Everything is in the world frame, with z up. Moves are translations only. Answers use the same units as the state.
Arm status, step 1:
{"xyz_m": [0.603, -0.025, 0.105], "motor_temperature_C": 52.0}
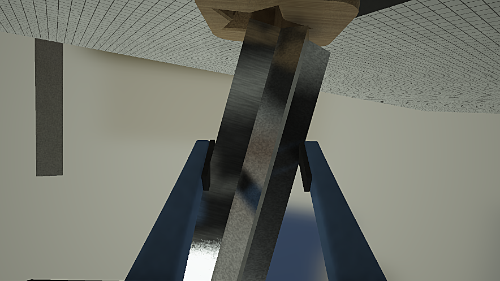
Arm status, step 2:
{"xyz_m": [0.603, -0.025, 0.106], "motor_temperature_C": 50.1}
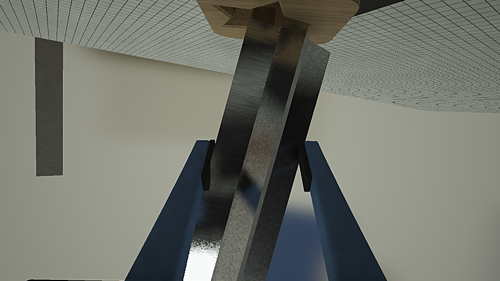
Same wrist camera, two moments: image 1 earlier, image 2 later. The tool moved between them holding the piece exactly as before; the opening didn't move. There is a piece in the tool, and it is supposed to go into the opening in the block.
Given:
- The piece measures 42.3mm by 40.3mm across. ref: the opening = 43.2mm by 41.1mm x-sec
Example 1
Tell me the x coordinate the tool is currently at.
0.603
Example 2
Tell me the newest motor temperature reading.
50.1 C
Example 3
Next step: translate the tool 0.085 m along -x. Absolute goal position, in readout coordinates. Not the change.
[0.518, -0.025, 0.106]
